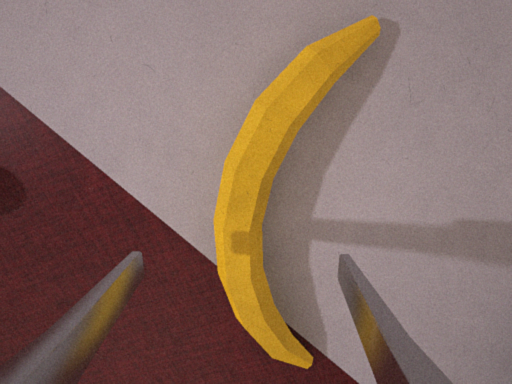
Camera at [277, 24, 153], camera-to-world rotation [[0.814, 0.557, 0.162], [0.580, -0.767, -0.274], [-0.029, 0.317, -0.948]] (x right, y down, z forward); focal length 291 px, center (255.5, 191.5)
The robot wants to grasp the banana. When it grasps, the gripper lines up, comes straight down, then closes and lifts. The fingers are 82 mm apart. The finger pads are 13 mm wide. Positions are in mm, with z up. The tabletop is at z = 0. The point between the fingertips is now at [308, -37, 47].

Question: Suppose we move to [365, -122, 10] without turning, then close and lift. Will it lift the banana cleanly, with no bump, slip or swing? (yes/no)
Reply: no

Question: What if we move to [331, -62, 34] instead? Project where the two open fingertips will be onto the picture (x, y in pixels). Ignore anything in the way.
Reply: [169, 307] and [334, 310]

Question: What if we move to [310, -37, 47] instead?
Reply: [146, 264] and [340, 267]
